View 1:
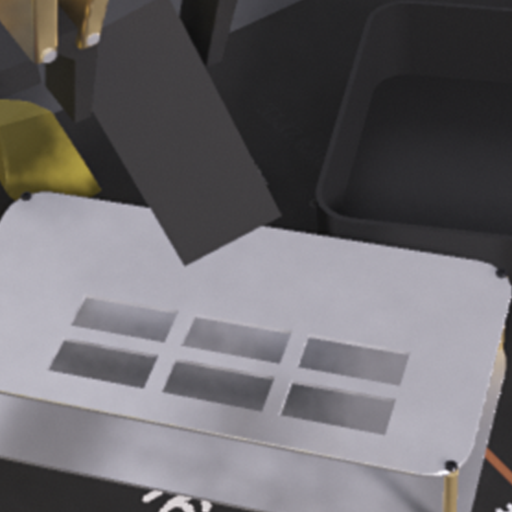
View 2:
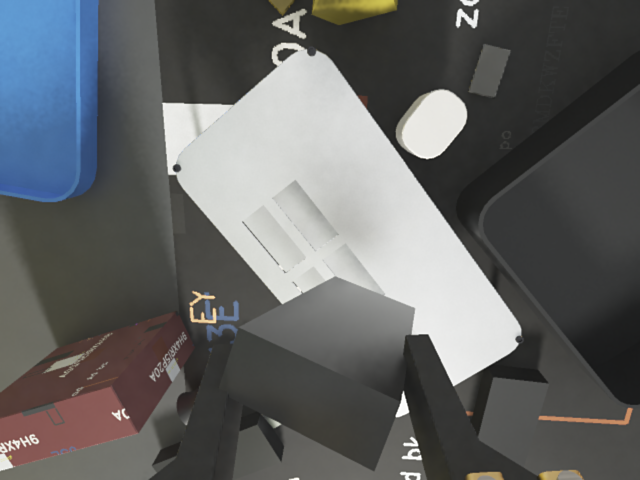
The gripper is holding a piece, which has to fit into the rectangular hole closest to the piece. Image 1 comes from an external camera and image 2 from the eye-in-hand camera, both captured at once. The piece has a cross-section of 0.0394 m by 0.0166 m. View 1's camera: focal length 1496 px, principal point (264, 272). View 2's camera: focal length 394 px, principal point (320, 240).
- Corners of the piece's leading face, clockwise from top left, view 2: (335, 276), (415, 307), (402, 341), (323, 308)
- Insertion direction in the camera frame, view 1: [0.07, 0.69, 0.72]
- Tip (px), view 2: (368, 308)
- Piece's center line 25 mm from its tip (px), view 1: (199, 178)

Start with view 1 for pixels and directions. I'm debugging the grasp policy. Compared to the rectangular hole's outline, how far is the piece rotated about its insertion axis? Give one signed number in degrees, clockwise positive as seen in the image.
-35°

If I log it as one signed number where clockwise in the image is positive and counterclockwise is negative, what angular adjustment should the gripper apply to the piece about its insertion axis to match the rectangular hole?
35°
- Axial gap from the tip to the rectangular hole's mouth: 51.7 mm

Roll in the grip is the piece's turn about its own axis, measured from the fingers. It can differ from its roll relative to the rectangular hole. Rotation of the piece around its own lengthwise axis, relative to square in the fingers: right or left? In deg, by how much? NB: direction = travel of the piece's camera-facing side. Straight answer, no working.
22 deg left
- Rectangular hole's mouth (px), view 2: (354, 277)
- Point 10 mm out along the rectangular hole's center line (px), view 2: (354, 283)
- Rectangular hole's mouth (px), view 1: (236, 338)
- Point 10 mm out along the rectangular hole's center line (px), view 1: (234, 320)
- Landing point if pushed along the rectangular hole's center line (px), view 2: (362, 269)
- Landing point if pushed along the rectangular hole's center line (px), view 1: (238, 324)
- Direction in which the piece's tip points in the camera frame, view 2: [0.26, -0.03, 0.96]

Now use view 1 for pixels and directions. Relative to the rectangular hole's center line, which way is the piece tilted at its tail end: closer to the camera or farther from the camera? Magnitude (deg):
6 deg farther
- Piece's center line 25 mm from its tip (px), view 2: (359, 320)

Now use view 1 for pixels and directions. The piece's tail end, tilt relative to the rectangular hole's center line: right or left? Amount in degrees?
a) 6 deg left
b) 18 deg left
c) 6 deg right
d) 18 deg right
b

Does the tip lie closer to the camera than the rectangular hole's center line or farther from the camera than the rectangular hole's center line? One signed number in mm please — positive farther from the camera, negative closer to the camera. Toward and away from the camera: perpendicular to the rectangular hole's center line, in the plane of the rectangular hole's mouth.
6.9
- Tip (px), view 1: (227, 229)

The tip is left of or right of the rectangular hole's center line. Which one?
Right
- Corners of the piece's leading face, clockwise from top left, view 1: (174, 242), (269, 192), (281, 215), (184, 267)

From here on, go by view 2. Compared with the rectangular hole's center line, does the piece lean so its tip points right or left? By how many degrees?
10 deg right

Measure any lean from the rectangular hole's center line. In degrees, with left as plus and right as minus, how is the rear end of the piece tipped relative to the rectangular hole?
+10°
